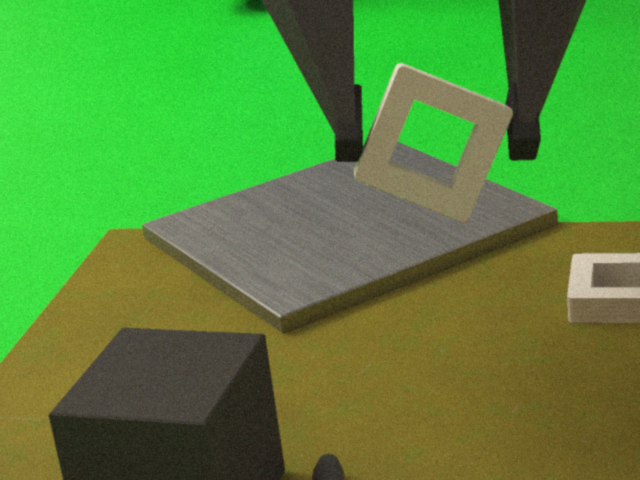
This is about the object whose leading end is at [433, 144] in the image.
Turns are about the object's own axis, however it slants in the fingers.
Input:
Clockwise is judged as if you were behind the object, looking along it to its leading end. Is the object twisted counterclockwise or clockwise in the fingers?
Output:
Counterclockwise
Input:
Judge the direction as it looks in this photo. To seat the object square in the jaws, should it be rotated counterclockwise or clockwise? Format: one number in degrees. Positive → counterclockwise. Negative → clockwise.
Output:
22
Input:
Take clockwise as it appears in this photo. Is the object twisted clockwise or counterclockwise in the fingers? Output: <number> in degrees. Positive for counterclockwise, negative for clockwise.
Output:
-22
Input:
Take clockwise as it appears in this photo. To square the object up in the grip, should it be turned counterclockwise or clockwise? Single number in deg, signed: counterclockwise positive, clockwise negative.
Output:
22
